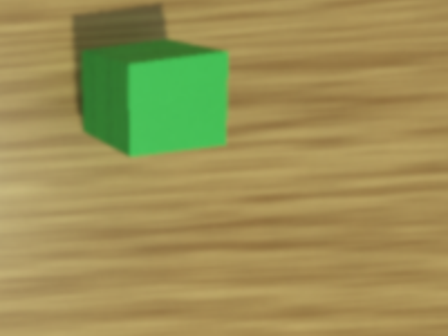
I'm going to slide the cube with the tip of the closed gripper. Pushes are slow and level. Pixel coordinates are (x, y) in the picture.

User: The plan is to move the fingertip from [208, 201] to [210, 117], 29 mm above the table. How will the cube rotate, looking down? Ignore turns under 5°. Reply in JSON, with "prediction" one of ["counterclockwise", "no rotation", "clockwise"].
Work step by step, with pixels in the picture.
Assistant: In the picture, it goes mostly up.
The center of mass is at [149, 95]. Projected to the push's height, it's at [169, 102].
The push's line passes right of the center of mass.
Pushing up, right of the center of mass, turns it counterclockwise.
Answer: {"prediction": "counterclockwise"}
